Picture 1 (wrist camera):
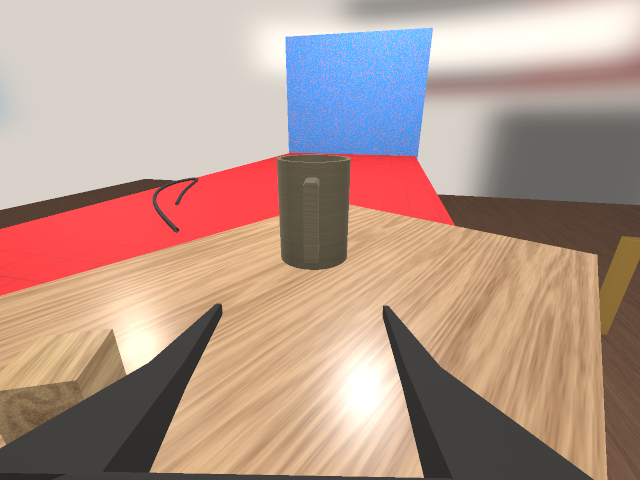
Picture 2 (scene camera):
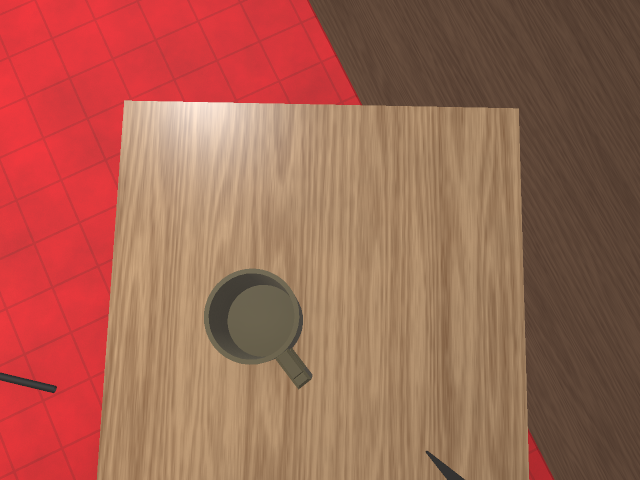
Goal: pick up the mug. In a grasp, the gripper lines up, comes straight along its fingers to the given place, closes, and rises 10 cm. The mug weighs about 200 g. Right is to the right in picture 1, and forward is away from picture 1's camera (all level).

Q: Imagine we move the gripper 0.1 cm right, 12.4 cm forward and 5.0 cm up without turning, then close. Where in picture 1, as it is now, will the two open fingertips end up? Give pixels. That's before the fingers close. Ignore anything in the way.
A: [262, 168] and [358, 169]

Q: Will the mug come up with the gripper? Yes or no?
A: No
